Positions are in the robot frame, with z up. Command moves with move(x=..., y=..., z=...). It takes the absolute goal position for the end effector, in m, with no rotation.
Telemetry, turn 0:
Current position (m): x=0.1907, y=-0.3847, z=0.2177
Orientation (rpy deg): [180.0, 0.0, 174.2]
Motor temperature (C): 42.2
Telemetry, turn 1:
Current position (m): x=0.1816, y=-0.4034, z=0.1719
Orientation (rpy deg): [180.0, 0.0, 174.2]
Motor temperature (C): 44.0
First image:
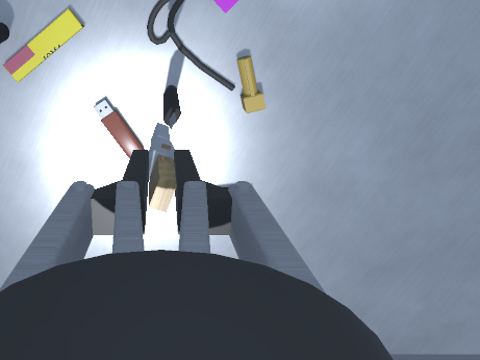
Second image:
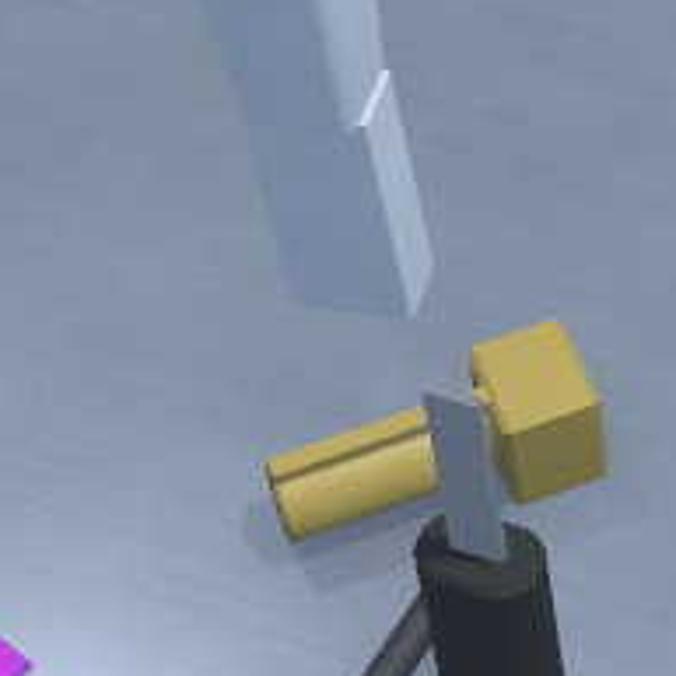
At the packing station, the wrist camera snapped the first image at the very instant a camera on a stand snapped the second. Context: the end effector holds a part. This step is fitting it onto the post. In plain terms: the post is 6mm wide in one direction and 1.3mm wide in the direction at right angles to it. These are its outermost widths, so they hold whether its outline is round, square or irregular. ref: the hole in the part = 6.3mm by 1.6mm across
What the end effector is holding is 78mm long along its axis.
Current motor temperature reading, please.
44.0 C
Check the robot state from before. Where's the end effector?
x=0.1816, y=-0.4034, z=0.1719
